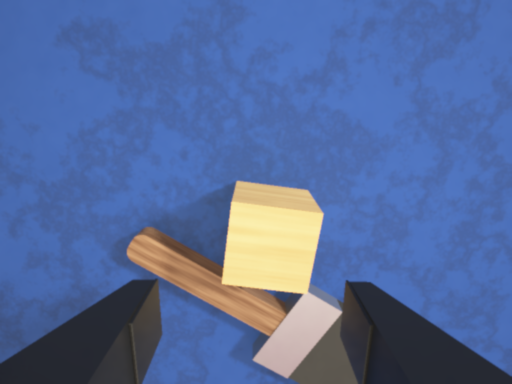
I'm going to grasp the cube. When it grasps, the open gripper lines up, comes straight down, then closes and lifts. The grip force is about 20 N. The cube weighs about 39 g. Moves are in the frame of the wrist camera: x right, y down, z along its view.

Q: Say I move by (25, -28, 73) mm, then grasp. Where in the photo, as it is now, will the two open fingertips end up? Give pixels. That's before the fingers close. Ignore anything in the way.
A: (253, 198) and (350, 199)

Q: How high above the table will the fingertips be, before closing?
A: 16 mm

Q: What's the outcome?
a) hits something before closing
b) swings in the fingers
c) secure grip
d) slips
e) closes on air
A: a

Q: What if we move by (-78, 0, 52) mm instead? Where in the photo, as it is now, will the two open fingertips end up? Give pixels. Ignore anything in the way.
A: (23, 262) and (135, 263)

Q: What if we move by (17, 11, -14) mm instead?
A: (214, 379) and (432, 381)

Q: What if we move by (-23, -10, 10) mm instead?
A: (94, 260) and (257, 262)

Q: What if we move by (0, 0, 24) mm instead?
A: (181, 280) and (321, 282)

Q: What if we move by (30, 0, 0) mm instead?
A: (271, 306) and (452, 308)

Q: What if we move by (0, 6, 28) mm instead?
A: (184, 293) and (320, 295)

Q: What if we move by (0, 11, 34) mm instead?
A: (187, 302) and (316, 303)
